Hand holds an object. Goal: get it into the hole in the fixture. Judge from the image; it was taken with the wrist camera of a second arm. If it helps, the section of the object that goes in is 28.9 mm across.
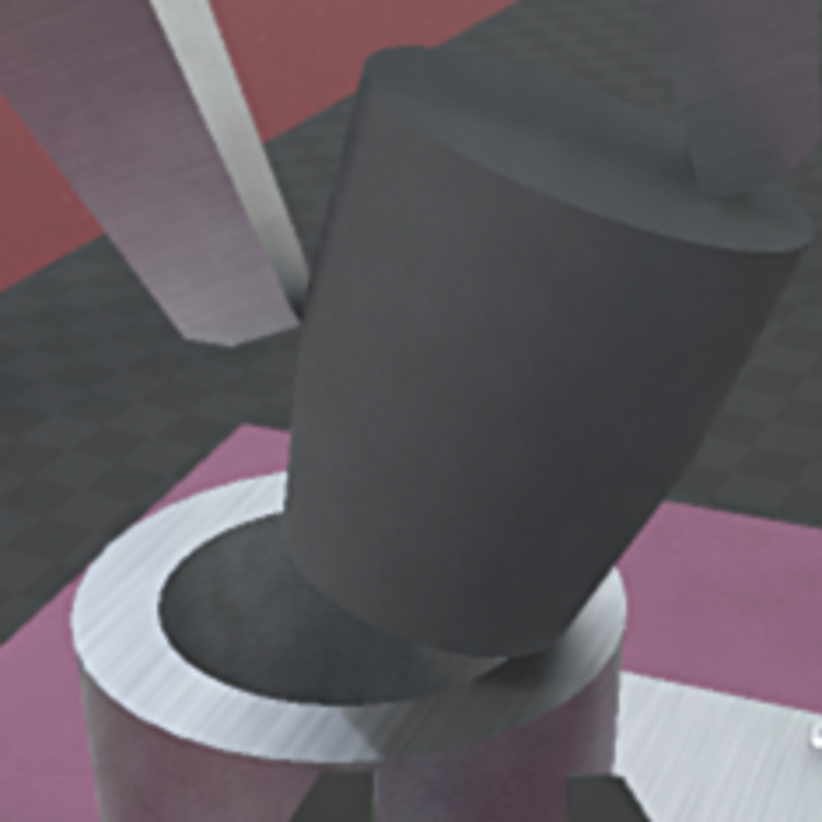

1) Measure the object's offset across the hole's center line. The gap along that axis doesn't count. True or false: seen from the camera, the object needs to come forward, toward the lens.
False
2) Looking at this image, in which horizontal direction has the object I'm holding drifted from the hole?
To the right.
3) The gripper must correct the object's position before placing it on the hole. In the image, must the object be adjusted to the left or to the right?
To the left
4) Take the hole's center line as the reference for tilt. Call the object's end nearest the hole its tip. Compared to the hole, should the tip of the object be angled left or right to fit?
Right.
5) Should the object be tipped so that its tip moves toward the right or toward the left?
Its tip should move toward the right.
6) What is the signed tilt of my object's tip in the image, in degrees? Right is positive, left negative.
-19°
